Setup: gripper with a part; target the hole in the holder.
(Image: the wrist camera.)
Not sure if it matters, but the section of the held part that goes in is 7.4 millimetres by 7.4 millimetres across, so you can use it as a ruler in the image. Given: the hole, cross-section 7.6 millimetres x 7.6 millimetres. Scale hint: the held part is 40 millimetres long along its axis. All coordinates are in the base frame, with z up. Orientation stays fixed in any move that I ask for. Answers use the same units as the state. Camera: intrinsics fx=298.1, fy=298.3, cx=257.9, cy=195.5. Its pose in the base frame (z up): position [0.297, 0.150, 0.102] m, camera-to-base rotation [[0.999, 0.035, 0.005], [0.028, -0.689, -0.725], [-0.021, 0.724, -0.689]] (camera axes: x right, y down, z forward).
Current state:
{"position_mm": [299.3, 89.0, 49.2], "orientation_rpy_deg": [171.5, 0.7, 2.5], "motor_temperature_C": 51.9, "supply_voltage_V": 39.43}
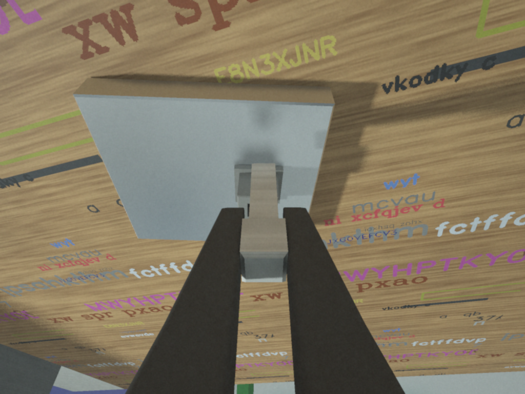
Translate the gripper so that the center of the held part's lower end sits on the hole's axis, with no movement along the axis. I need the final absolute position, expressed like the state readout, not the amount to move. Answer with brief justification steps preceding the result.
Now at [299.3, 89.0, 49.2]
Move by [-1.5, -20.0, 0.0]
x: 299.3 - 1.5 = 297.8
y: 89.0 - 20.0 = 69.0
z: 49.2 + 0.0 = 49.2
Final answer: [297.8, 69.0, 49.2]
